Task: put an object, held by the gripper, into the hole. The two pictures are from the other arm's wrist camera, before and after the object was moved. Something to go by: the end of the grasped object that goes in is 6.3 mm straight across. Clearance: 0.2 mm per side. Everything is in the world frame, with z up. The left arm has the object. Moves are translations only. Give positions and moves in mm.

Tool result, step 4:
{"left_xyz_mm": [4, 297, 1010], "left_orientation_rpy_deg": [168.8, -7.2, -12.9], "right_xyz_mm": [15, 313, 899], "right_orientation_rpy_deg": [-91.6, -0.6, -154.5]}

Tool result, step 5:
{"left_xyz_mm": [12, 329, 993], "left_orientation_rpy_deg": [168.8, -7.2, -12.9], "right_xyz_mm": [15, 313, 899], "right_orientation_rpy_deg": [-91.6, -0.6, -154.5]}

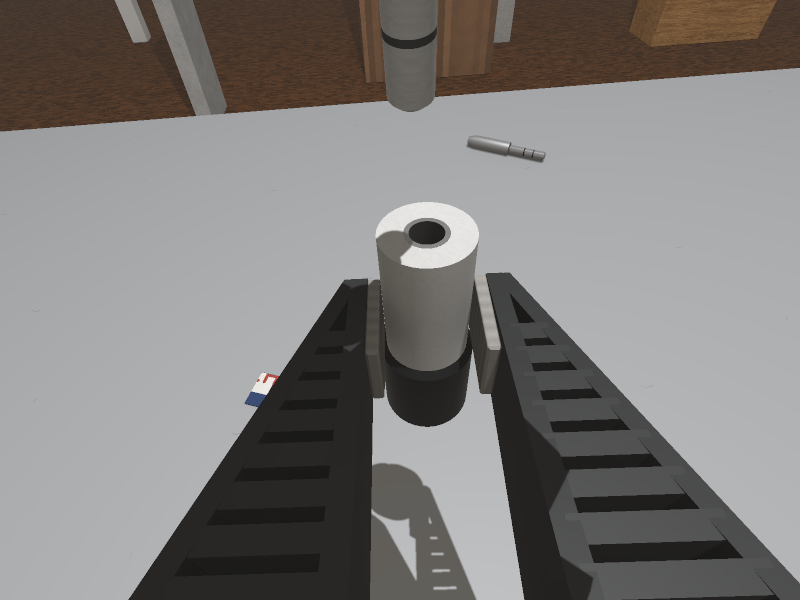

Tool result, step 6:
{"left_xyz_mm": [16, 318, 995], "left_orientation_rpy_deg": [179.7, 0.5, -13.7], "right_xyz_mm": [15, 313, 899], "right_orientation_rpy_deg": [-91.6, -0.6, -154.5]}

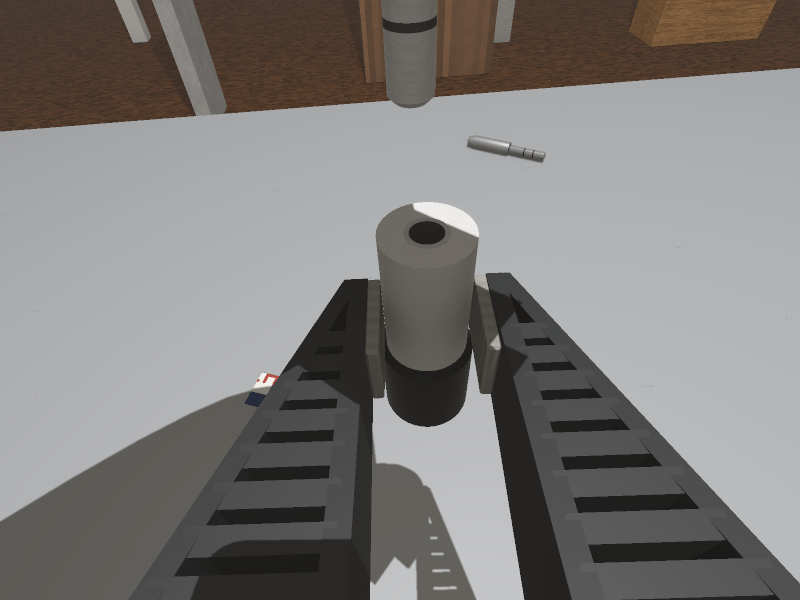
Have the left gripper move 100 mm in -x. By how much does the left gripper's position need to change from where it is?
[-100, 0, 0]
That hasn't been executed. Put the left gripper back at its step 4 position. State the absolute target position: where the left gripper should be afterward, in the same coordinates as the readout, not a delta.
[4, 297, 1010]
